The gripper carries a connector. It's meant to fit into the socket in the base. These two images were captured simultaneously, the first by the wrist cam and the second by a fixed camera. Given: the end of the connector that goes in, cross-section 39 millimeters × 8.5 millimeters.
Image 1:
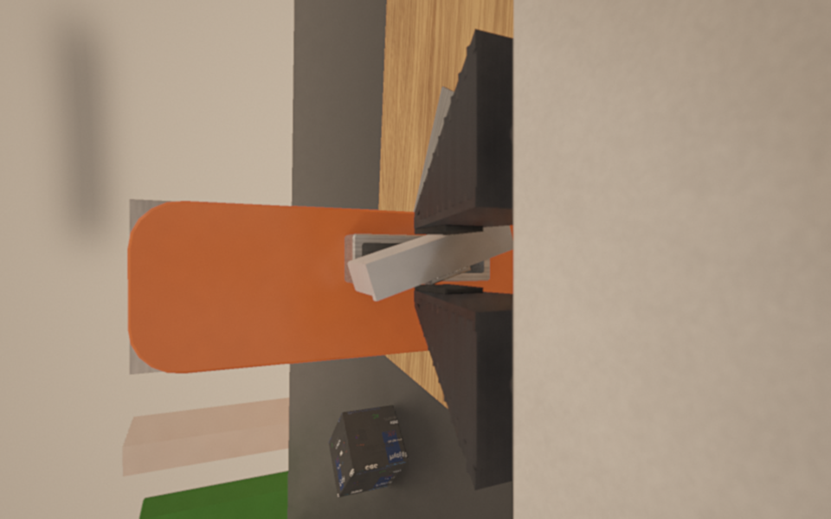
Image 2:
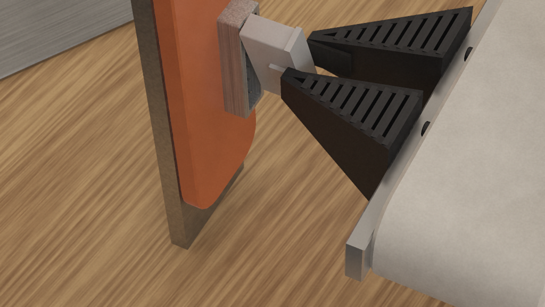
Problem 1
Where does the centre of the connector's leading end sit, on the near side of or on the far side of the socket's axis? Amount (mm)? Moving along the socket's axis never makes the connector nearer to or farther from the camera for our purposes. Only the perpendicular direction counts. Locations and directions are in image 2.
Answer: near side, 2.5 mm

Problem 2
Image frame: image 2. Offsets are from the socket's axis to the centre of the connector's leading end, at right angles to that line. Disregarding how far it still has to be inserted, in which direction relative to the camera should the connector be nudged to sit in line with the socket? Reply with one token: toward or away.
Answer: away

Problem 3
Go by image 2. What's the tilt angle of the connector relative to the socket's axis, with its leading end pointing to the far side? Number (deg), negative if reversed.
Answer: 1.2

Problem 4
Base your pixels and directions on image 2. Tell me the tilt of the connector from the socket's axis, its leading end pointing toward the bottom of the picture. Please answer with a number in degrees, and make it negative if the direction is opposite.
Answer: -0.4

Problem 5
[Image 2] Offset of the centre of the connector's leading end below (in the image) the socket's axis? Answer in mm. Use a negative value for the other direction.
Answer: -3.6

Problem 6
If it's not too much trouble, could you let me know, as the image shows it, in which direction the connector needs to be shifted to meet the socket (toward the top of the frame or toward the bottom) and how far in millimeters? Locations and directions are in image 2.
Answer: Toward the bottom of the frame, 3.6 mm

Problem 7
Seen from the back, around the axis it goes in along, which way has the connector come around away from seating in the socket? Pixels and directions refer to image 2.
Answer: Counterclockwise

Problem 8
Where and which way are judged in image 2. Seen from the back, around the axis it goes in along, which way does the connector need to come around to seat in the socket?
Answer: Clockwise

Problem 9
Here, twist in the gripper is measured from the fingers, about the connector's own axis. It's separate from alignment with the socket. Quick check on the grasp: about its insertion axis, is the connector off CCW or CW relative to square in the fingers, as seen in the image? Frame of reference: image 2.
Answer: CCW
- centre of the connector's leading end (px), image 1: x=415, y=254
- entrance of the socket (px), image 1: x=426, y=258
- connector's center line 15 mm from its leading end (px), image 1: x=439, y=255
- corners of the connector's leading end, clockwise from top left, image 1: x=346, y=261, x=468, y=221, x=475, y=248, x=355, y=292
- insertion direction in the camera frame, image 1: [-0.42, 0.00, 0.91]
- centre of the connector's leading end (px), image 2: x=256, y=52
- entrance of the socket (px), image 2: x=252, y=62
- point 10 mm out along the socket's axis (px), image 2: x=279, y=72
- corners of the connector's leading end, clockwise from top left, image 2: x=250, y=11, x=273, y=69, x=262, y=90, x=238, y=34
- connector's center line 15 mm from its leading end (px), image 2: x=296, y=67
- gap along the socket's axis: 1.0 mm
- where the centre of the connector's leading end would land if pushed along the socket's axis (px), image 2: x=253, y=51
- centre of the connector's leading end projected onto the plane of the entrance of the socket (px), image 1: x=413, y=254
